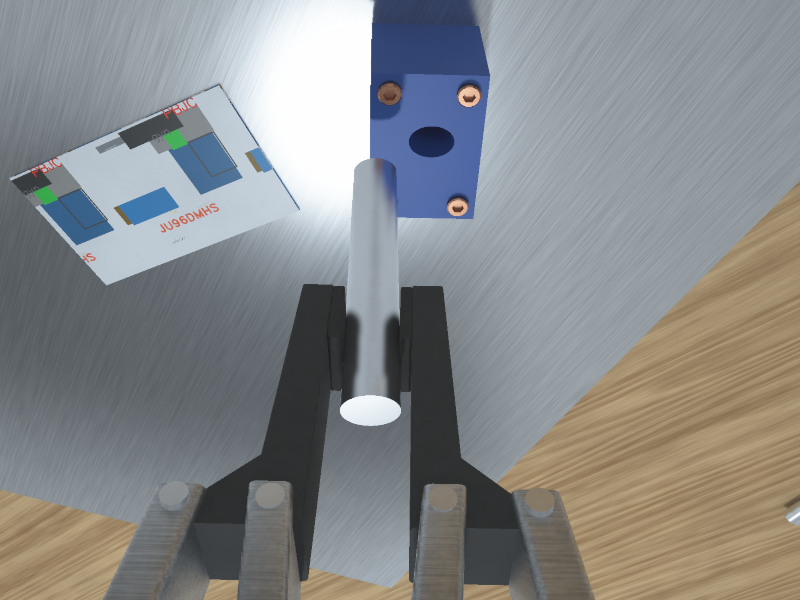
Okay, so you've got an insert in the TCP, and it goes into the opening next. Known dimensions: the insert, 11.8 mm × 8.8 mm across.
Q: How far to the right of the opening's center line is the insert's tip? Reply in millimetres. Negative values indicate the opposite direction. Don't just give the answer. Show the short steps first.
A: Leading end at (375, 171), opening at (431, 142)
Gap along the axis ≈ 17.9 mm
Pushed straight in, it lands at (375, 138)
Its miss has a component of 55.7 px left
Scale that way ≈ 3.41 px/mm
Offset = 55.7 / 3.41 = 16.3 mm
Answer: -16.3

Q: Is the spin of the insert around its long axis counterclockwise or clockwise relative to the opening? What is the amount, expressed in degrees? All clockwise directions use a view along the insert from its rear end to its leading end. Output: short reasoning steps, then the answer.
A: Across its leading end, its midline runs from (354, 172) to (396, 171)
Matched to the opening, that would run from (354, 171) to (396, 172)
So it's rolled about 2° counterclockwise
Answer: 2° counterclockwise

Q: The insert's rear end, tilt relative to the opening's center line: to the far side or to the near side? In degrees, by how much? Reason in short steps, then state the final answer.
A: Leading end at (375, 171)
50 mm back along its center line: (372, 288)
If it were straight, that would be at (373, 290)
The difference has a component of 2.6 px to the near side
At about 3.32 px/mm, that's 2.6 / 3.32 = 0.8 mm
Its rear end leans asin(0.8 / 50) = 1° that way, so its leading end points to the far side
Answer: 1° to the near side

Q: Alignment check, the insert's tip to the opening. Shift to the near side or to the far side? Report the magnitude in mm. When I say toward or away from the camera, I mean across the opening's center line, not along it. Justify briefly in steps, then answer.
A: Leading end at (375, 171), opening at (431, 142)
Gap along the axis ≈ 17.9 mm
Pushed straight in, it lands at (375, 138)
Its miss has a component of 5.7 px to the near side
Scale that way ≈ 3.0 px/mm
Offset = 5.7 / 3.0 = 1.9 mm
Answer: 1.9 mm to the far side

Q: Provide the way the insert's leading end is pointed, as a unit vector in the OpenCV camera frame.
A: [-0.01, -0.65, 0.76]

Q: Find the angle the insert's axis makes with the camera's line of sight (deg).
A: 32

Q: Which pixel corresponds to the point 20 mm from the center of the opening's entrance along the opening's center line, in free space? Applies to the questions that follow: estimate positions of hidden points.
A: (434, 179)

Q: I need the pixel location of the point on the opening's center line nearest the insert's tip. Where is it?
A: (434, 175)
